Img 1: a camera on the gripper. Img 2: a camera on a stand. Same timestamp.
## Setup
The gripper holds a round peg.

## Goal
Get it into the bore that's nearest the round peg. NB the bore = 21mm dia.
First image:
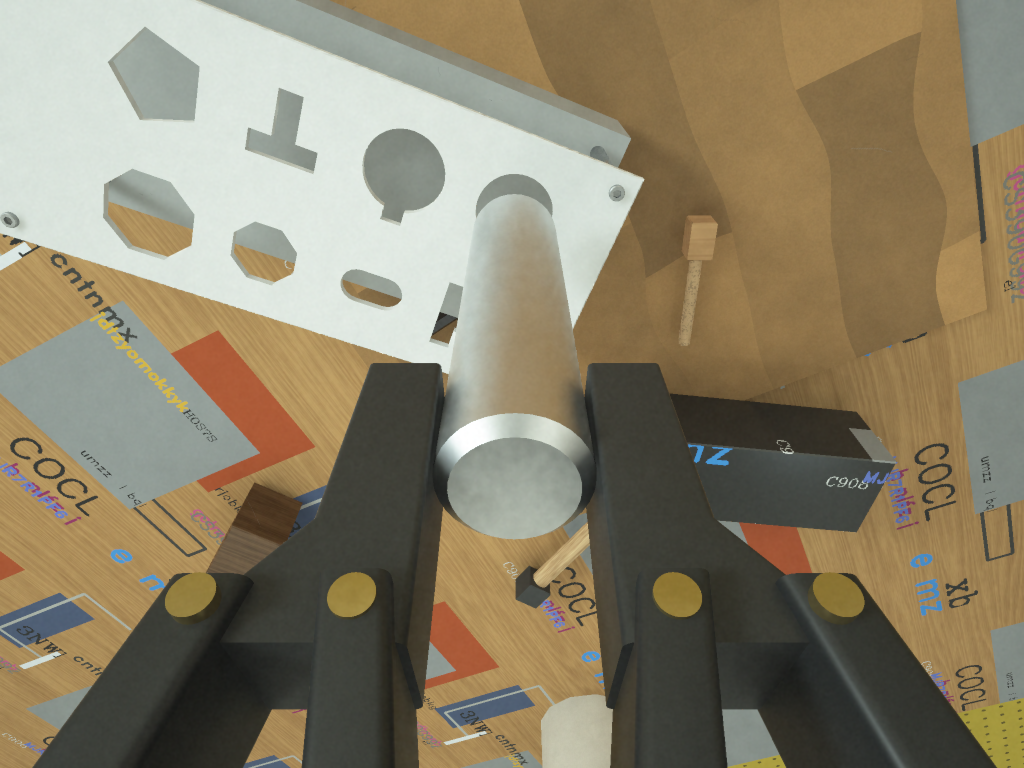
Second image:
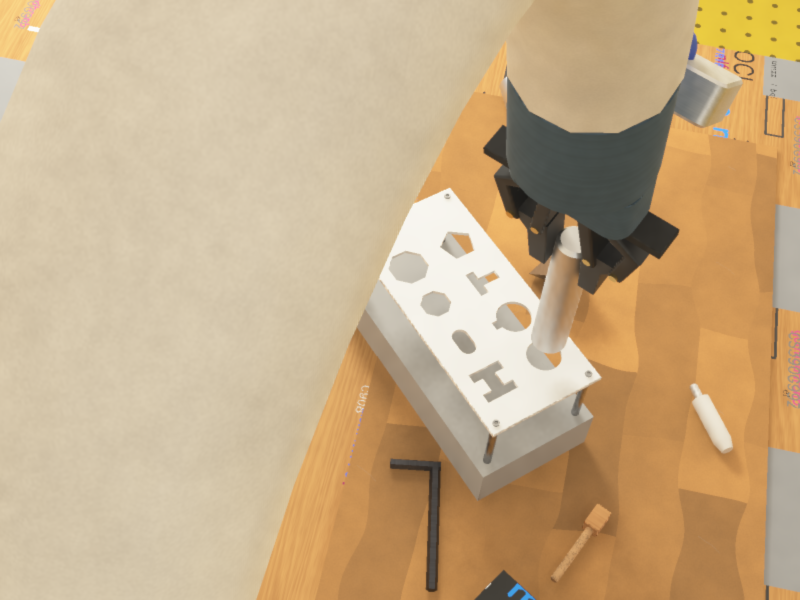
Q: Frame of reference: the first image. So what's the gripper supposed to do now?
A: It's lined up and straight, so guide it straight in.
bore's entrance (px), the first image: x=514, y=213
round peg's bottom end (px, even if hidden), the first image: x=514, y=233
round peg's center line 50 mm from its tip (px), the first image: x=514, y=324
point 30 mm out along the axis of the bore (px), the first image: x=514, y=253
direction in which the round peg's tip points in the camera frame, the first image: [0.00, -0.54, 0.84]
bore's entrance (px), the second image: x=544, y=355
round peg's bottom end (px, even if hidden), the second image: x=548, y=340
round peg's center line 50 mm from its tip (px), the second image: x=562, y=290
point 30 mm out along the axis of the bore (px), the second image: x=552, y=326
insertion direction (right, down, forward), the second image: [-0.05, 0.56, 0.82]
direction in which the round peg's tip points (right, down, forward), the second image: [-0.05, 0.56, 0.82]
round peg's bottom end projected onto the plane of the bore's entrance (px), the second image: x=544, y=354
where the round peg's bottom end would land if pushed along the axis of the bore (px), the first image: x=514, y=213
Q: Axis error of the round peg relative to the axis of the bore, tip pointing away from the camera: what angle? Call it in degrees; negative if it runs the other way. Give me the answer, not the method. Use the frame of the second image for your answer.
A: 0
